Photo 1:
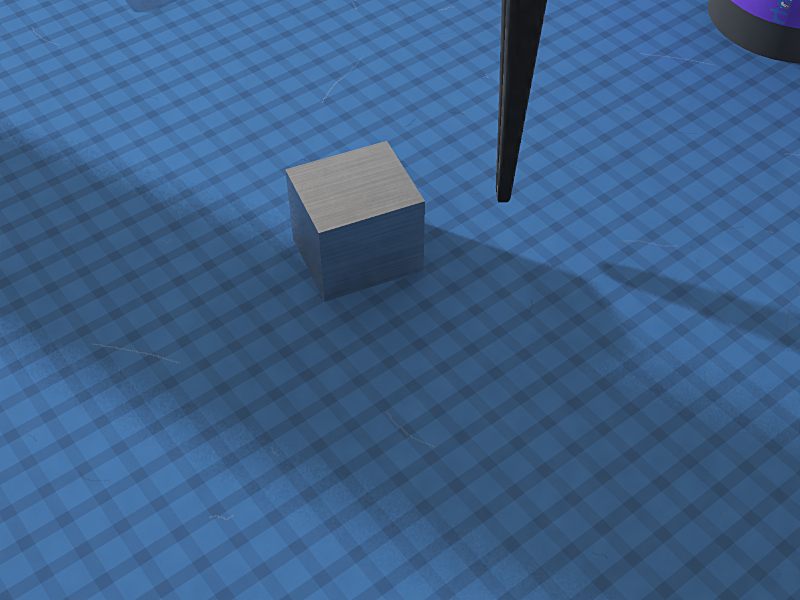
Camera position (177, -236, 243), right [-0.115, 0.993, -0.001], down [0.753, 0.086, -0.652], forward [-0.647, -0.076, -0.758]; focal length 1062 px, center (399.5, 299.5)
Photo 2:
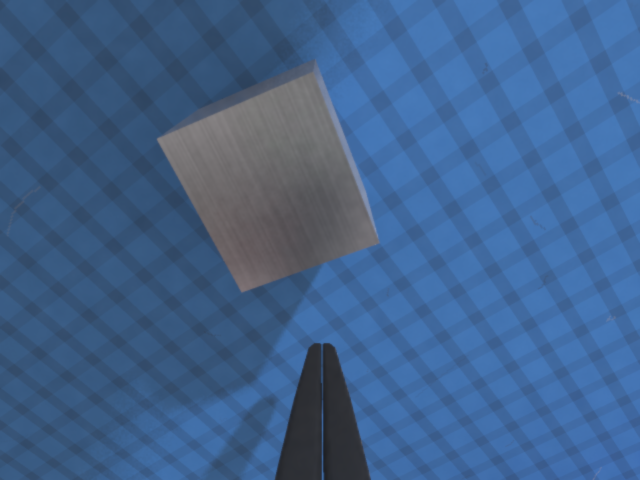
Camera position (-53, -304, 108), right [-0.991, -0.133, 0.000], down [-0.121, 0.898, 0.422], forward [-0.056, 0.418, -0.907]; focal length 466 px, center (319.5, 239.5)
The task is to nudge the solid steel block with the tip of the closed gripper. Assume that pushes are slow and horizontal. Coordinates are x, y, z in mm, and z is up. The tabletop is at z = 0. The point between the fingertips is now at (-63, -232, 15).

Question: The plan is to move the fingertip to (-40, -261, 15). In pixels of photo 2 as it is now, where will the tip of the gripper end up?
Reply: (236, 228)

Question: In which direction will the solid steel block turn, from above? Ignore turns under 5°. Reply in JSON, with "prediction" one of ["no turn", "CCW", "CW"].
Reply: {"prediction": "CW"}

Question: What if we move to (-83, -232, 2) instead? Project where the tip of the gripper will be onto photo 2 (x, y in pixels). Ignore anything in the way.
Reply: (393, 325)
